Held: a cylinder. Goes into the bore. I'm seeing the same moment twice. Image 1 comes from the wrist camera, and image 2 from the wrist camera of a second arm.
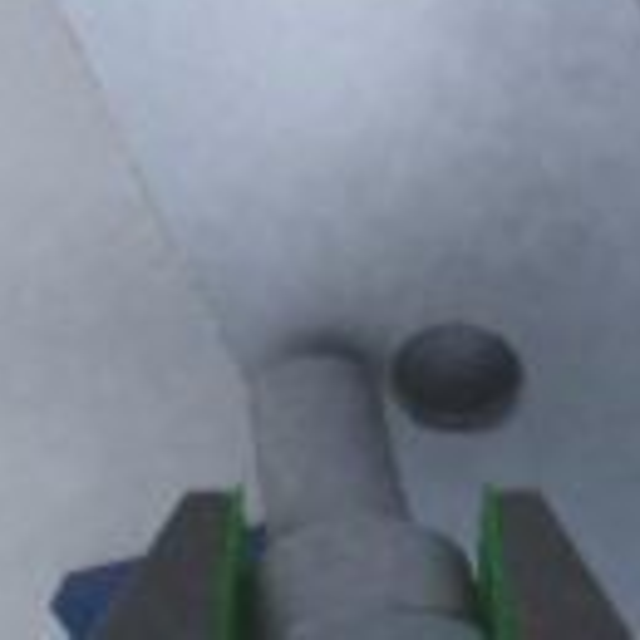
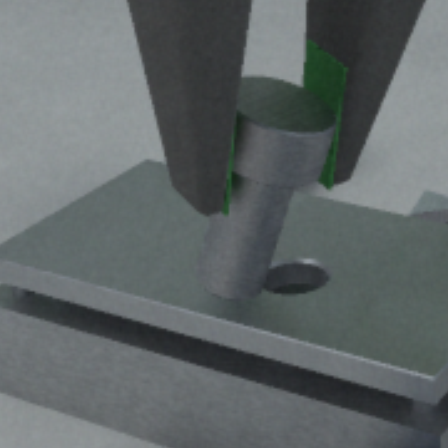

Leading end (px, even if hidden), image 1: [311, 394]
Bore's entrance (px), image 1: [455, 384]
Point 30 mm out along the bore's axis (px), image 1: [450, 519]
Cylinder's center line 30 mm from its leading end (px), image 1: [351, 583]
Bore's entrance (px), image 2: [293, 275]
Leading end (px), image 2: [227, 284]
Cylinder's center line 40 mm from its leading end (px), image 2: [277, 116]
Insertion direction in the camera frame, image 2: [0.03, 0.87, 0.49]
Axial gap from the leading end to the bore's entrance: 4 mm
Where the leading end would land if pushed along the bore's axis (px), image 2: [229, 299]
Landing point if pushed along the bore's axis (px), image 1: [315, 380]

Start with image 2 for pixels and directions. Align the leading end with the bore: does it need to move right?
Yes

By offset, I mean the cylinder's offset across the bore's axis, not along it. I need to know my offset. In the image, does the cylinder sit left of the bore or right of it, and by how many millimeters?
Left of it, 14 mm

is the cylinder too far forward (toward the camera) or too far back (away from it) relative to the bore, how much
too far forward, 8 mm

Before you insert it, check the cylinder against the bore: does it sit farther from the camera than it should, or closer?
Closer

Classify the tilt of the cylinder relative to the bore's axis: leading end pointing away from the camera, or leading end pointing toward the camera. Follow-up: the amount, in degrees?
Away, 6 deg

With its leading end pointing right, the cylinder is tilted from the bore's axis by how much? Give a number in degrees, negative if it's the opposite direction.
-18

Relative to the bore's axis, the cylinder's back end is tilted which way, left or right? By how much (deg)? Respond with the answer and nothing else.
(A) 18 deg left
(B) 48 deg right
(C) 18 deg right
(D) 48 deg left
C

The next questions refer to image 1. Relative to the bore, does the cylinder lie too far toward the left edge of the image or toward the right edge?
It lies too far toward the left edge.

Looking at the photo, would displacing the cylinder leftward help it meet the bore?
No
